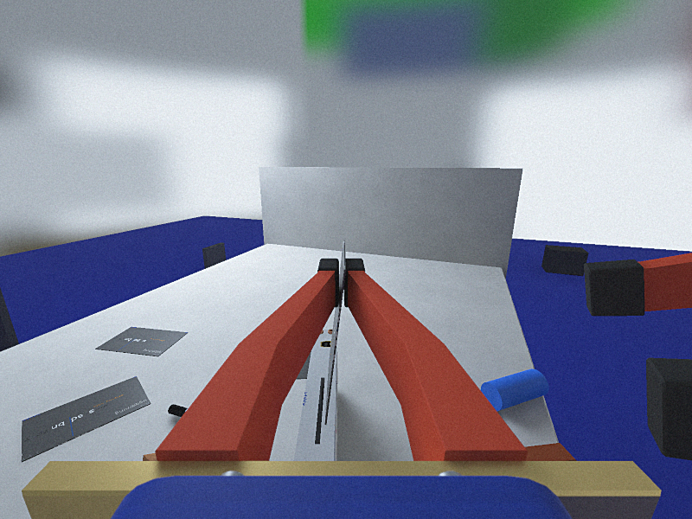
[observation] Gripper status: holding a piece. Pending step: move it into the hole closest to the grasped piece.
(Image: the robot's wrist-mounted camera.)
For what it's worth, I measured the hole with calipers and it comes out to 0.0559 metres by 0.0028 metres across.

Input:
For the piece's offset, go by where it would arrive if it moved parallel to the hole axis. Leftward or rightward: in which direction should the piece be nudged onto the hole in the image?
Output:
Leftward
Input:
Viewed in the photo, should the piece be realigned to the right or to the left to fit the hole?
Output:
Left
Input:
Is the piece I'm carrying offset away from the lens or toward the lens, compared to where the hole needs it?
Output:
It's offset toward the lens.
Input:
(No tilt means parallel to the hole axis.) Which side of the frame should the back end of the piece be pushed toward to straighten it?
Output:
Left
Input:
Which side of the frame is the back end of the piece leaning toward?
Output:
Right
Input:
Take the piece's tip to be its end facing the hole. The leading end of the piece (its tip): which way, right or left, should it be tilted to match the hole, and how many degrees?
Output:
Right, 7°
